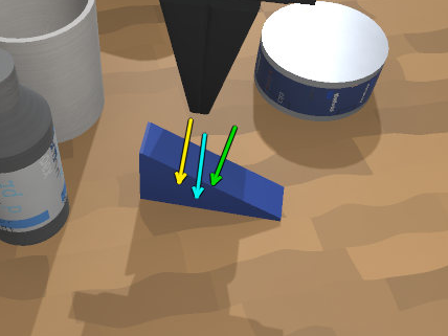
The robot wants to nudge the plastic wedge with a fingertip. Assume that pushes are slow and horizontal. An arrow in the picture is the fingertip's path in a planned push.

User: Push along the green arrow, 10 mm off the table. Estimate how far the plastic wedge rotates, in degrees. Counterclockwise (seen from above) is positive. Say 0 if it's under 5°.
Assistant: -19
